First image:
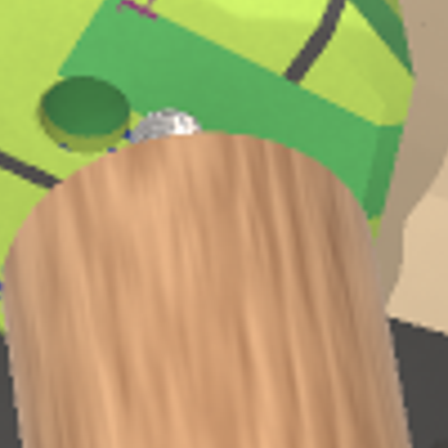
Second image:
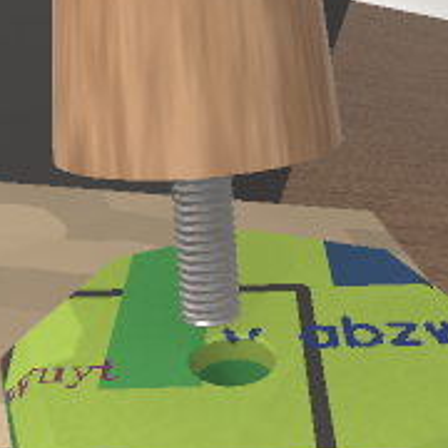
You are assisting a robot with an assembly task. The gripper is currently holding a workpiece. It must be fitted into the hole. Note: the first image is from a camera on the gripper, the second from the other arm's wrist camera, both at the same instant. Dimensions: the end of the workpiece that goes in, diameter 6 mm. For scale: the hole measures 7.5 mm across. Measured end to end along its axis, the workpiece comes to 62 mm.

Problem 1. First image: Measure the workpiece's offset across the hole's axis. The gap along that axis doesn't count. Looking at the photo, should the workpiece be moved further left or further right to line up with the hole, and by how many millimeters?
Further left, 6.8 mm

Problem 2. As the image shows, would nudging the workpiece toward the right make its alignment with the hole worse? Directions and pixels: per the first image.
Yes

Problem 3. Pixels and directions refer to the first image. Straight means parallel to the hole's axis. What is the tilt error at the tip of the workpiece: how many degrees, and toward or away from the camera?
2° toward the camera

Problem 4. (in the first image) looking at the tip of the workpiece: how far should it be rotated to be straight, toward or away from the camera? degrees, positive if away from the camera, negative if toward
+2°

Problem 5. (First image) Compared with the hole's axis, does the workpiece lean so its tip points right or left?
Left

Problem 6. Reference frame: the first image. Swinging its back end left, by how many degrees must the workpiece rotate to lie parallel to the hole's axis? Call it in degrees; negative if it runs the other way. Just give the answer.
8

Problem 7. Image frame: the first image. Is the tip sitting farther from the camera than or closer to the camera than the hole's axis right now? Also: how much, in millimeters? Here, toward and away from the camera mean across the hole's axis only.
0.6 mm farther
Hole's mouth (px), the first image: x=84, y=118
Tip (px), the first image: x=167, y=137
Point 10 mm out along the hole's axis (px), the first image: x=72, y=194
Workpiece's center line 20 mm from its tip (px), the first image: x=195, y=313
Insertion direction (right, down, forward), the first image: [0.01, -0.47, 0.88]
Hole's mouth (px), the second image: x=233, y=358
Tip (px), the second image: x=211, y=315
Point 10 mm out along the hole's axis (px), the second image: x=229, y=258
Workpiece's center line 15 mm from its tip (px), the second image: x=200, y=165
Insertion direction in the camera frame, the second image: [0.03, 0.95, 0.31]
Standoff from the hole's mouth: 0.5 mm
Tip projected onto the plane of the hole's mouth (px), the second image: x=211, y=320
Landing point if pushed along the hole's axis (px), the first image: x=167, y=133

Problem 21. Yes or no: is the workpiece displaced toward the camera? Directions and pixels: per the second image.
No

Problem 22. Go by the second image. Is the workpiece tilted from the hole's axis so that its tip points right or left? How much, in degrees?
1 deg right
